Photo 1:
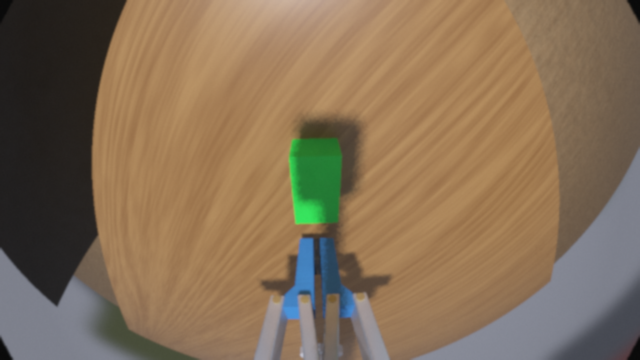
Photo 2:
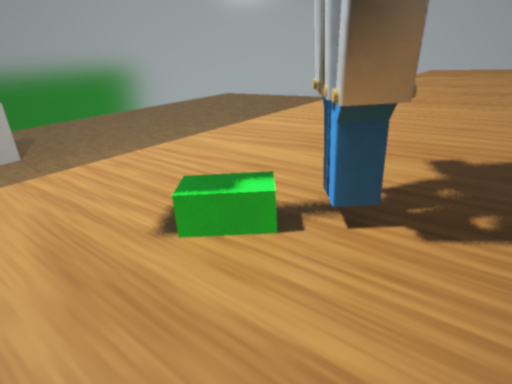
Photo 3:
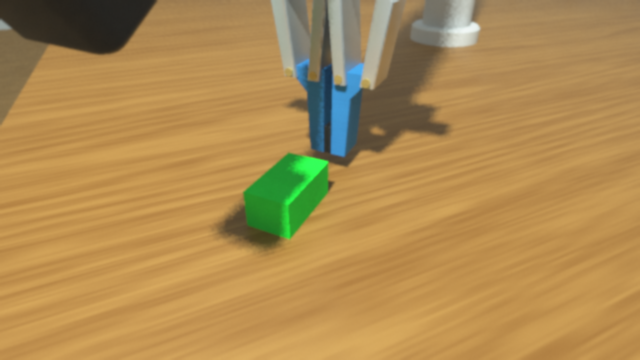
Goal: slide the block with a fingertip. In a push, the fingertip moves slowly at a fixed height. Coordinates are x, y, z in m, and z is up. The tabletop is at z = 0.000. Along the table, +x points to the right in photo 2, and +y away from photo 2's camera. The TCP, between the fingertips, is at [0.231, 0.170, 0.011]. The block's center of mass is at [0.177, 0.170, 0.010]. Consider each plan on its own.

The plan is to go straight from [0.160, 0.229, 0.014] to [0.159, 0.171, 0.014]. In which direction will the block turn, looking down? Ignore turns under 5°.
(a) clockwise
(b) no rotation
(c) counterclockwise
c

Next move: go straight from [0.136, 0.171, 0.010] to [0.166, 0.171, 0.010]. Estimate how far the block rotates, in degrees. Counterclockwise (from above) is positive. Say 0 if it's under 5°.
0

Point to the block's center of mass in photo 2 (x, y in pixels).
[228, 203]

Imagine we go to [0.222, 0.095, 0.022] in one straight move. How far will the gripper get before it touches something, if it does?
All the way

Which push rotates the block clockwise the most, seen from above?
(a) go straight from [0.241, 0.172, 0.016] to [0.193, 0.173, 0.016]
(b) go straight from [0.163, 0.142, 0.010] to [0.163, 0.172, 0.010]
(b)
